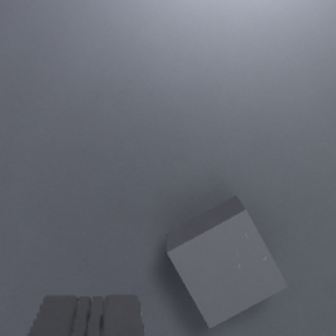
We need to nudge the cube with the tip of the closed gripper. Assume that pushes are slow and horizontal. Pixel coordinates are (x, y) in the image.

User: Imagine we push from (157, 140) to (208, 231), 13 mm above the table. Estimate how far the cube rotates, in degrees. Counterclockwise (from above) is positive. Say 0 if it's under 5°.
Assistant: 0
